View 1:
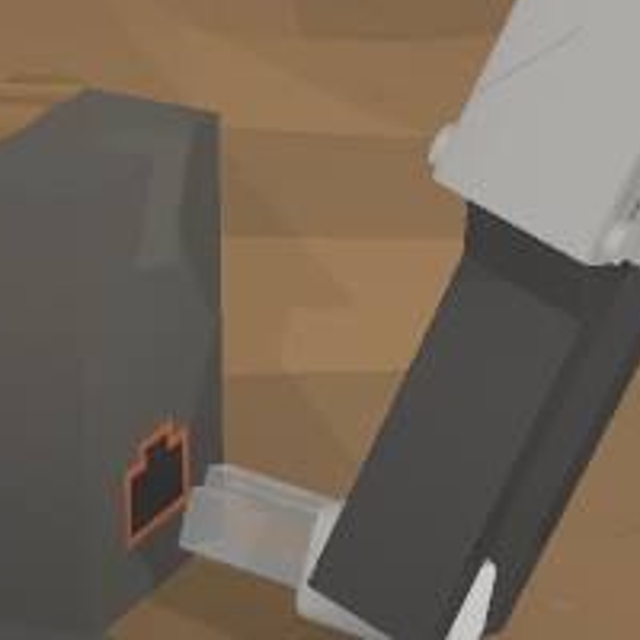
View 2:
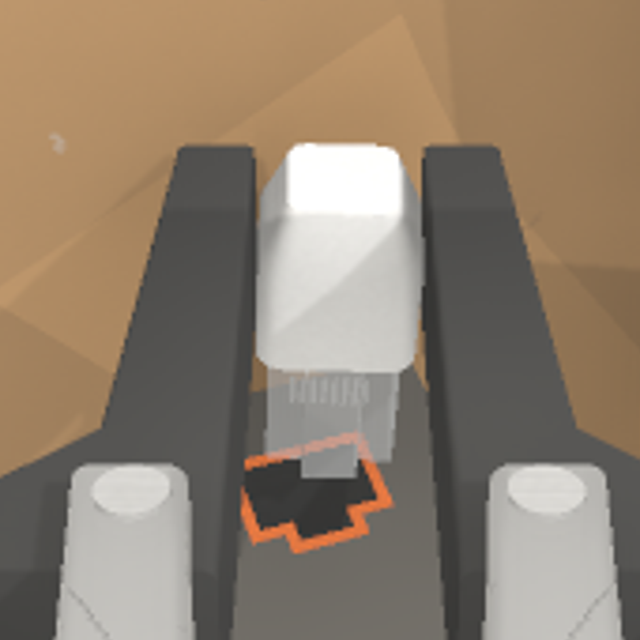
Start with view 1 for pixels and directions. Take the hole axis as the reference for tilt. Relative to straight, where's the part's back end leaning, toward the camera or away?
It's leaning away from the camera.
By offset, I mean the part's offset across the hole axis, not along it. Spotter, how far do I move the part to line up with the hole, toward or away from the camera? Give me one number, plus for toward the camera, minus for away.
-1.3 mm
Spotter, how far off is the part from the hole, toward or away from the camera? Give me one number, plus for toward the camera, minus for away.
+1.3 mm
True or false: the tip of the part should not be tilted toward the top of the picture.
True
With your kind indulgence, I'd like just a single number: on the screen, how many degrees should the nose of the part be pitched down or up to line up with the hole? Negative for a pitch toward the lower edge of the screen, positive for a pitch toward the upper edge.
-4°
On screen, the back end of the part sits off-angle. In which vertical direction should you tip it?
Up
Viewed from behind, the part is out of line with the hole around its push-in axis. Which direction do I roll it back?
Counterclockwise
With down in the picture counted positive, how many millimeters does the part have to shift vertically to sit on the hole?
-1.4 mm
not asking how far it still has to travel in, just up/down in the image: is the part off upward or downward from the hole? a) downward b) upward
a
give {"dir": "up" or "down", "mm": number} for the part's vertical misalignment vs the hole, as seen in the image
{"dir": "down", "mm": 1.4}
